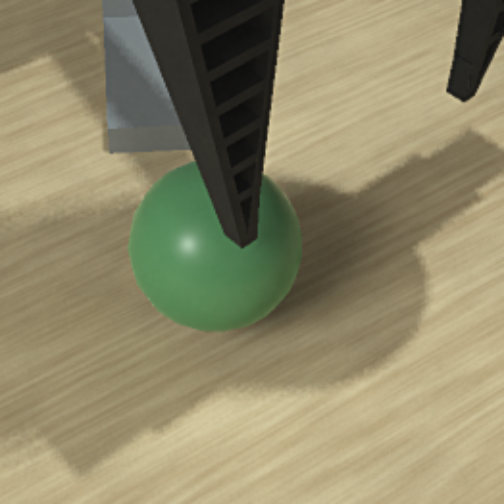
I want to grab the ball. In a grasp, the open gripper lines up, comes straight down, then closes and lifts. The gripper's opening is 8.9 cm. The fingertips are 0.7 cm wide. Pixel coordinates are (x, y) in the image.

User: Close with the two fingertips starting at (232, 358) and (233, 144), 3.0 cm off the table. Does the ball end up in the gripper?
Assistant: Yes
